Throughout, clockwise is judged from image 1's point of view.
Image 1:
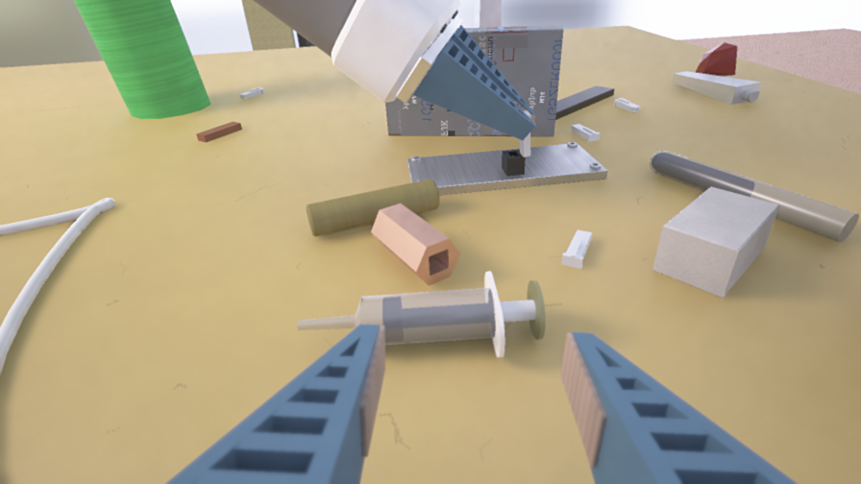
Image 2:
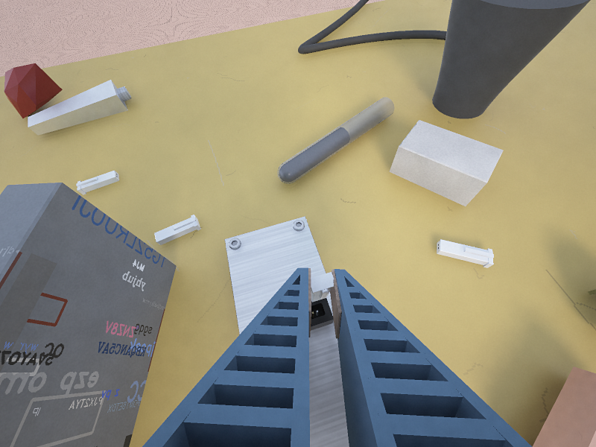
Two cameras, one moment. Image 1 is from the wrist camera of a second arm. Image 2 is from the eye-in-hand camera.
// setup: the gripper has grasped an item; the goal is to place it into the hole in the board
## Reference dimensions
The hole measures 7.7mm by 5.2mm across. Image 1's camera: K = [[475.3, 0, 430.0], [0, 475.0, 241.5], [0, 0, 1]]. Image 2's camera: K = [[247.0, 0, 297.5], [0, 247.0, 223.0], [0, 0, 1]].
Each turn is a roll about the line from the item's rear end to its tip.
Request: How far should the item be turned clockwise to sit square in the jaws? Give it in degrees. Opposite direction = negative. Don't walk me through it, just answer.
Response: 19
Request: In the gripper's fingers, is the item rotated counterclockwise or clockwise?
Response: Counterclockwise
